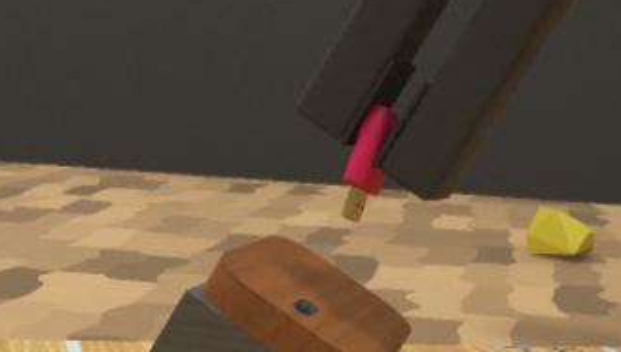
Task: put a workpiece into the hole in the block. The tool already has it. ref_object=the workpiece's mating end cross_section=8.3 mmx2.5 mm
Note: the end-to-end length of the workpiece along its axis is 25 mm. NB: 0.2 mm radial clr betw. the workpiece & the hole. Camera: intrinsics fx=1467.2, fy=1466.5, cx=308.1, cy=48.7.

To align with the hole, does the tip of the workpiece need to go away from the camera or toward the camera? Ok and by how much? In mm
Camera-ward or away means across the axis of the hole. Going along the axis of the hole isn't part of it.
Toward, 2.6 mm
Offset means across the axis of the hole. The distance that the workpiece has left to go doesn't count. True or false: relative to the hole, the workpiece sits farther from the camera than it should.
True
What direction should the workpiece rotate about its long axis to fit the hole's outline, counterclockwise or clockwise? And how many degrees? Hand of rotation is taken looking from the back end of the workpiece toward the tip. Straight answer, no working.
Counterclockwise, 7°
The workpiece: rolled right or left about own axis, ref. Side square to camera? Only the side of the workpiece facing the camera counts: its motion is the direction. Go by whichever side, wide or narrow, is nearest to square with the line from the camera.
Left
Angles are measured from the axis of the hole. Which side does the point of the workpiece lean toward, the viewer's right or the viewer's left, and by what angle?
The viewer's right, 13°
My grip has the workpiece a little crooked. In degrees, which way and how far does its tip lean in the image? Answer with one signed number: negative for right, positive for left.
-13°
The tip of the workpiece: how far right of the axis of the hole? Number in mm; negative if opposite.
-1.7
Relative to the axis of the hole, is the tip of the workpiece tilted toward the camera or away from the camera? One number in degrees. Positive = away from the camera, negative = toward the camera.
-16
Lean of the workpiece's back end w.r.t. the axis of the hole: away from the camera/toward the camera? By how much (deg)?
Away, 16°
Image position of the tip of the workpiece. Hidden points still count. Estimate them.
(349, 219)
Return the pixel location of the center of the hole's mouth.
(305, 307)
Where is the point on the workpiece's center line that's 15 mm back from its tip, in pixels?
(372, 154)
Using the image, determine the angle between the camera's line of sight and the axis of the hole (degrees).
73°
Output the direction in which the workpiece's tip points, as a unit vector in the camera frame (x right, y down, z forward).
[-0.33, 0.93, -0.16]
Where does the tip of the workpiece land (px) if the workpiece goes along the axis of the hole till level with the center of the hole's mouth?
(300, 300)
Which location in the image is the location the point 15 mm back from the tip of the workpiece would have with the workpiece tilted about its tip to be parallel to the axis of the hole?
(386, 161)
